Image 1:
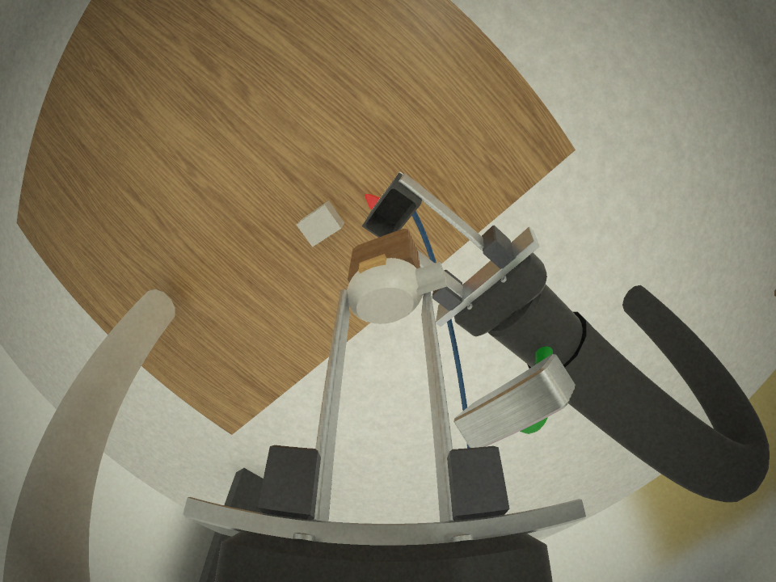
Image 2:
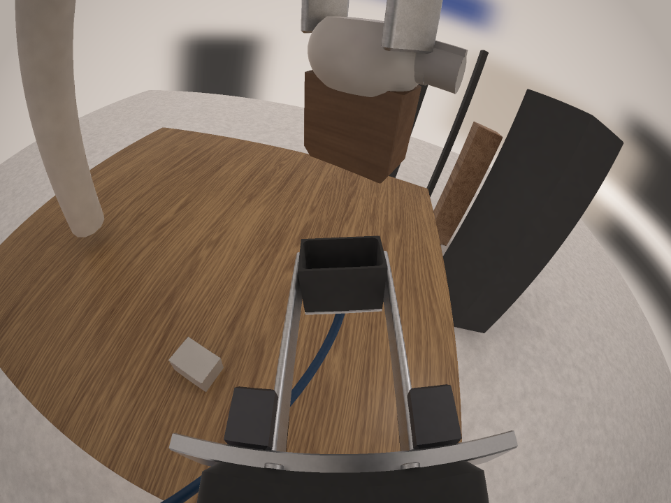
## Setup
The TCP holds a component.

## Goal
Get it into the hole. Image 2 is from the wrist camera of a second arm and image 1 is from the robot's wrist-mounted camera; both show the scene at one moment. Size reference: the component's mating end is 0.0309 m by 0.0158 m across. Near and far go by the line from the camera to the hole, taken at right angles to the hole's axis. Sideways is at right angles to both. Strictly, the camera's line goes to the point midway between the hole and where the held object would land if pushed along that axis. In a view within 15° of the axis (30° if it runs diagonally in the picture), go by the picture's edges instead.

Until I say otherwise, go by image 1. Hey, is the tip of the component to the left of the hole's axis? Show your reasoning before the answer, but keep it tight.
Tip at (385, 247), hole at (390, 215)
Gap along the axis ≈ 43.9 mm
Pushed straight in, it lands at (399, 214)
Its miss has a component of 7.7 px to the right
Scale that way ≈ 1.56 px/mm
Offset = 7.7 / 1.56 = 4.9 mm
Final answer: no
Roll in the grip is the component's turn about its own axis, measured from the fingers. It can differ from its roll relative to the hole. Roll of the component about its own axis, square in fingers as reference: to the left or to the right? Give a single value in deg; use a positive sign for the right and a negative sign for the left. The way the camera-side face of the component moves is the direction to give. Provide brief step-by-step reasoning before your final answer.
Across its tip, its midline runs from (362, 255) to (409, 239)
Square in the fingers, that would run from (359, 247) to (411, 247)
So it's rolled about 23° to the left
Final answer: -23
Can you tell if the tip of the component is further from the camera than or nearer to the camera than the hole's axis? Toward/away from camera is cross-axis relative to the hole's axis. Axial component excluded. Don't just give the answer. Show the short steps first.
Image 1: tip at (385, 247), hole at (390, 215)
Image 2: tip at (353, 160), hole at (341, 252)
Let g be the gap along the axis, d the offset away from image 1's camera, and s the offset to the right in image 1
s ≈ 5.0 mm
In image 1 it looks 16.2 mm out along the axis: 0.45 g + 0.89 d - 0.02 s = 16.2
In image 2 it looks 31.1 mm out along the axis: 0.77 g - 0.16 d - 0.62 s = 31.1
Solving: g = 43.6 mm, d = -3.7 mm
Final answer: nearer
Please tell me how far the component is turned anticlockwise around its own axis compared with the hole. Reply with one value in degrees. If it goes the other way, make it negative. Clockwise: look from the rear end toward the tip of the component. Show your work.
Across its tip, its midline runs from (362, 255) to (409, 239)
Matched to the hole, that would run from (371, 265) to (400, 228)
So it's rolled about 34° clockwise
Final answer: -34
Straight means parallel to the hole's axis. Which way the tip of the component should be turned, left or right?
It should be turned to the right.
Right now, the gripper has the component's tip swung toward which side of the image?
Left
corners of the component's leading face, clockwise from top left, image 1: (356, 245), (404, 228), (414, 249), (367, 265)
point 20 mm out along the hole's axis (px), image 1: (383, 229)
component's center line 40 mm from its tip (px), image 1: (384, 296)
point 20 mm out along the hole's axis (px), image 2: (340, 213)
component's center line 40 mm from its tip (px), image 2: (367, 42)
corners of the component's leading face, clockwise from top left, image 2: (308, 155), (331, 141), (397, 166), (380, 184)
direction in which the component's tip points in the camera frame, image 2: [-0.06, 0.65, 0.76]
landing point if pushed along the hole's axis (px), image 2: (353, 257)
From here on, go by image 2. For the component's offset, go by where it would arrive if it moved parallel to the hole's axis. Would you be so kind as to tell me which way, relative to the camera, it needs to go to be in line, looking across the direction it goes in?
Away from the camera
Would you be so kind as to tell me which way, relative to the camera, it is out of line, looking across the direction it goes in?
Toward the camera
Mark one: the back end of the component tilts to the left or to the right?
right
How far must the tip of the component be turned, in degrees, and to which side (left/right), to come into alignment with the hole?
6 degrees, right
